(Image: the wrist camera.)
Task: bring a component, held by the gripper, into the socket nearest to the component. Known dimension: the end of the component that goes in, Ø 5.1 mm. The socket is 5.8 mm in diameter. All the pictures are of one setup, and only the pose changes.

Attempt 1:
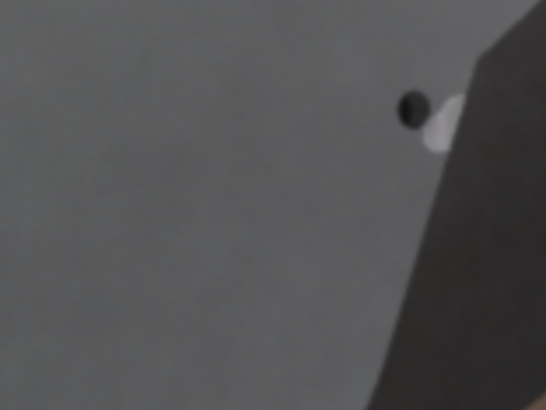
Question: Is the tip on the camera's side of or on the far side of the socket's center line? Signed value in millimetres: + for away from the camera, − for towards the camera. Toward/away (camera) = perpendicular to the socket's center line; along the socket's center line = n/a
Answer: -0.3
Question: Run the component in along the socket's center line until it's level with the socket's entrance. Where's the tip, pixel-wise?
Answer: [415, 137]
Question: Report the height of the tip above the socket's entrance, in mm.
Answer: 7.5

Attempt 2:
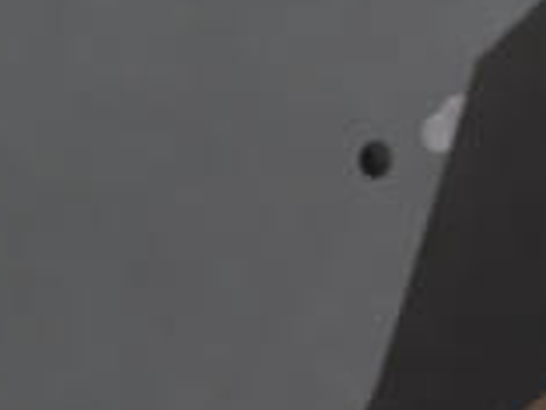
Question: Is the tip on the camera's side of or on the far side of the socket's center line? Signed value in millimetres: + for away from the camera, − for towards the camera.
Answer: 1.1
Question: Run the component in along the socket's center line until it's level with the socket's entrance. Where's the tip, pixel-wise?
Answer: [380, 151]
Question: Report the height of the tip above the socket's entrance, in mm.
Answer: 21.7

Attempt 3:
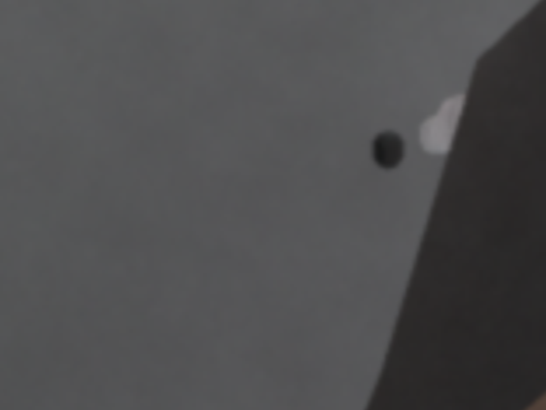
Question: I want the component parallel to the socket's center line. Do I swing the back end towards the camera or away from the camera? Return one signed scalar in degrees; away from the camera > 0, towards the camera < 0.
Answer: 0
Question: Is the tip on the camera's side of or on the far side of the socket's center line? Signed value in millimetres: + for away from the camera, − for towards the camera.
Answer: 0.2
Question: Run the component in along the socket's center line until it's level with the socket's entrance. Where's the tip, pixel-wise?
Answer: [389, 150]
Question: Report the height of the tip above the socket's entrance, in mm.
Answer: 14.2

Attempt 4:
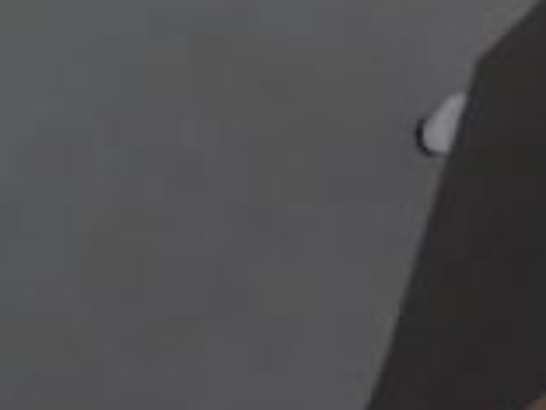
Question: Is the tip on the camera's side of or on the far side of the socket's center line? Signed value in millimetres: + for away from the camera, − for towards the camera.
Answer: 0.0
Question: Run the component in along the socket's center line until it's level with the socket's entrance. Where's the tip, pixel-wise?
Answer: [432, 135]
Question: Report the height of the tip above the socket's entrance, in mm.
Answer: 1.5

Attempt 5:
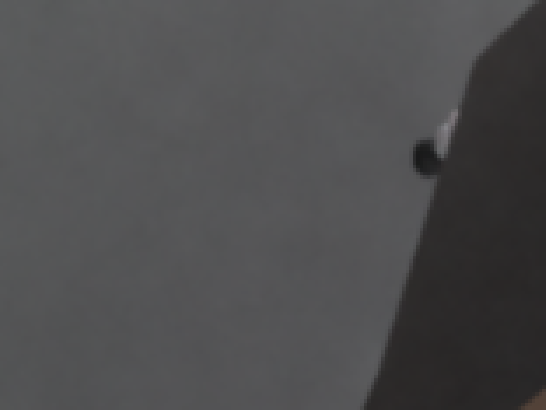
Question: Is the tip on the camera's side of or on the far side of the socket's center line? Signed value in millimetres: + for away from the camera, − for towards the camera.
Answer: 0.8
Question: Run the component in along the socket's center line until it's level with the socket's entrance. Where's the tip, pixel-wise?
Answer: [432, 147]
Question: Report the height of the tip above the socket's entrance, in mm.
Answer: 5.4
